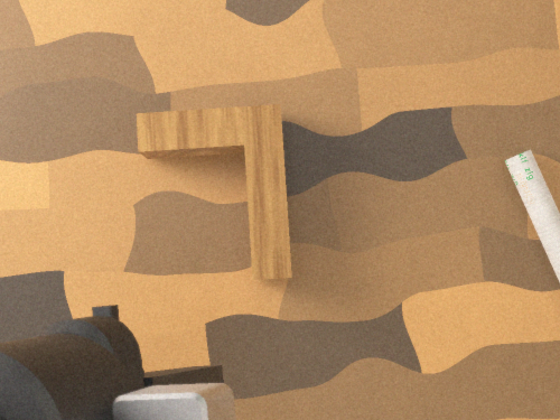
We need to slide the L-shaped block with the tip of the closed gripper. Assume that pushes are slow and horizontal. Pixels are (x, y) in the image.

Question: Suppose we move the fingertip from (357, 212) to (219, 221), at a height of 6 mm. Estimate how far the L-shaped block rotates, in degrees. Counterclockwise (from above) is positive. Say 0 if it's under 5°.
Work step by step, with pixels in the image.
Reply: In the image, it goes mostly left.
The center of mass is at (239, 170).
The push's line passes below the center of mass.
Pushing left, below the center of mass, turns it clockwise.
Answer: -48
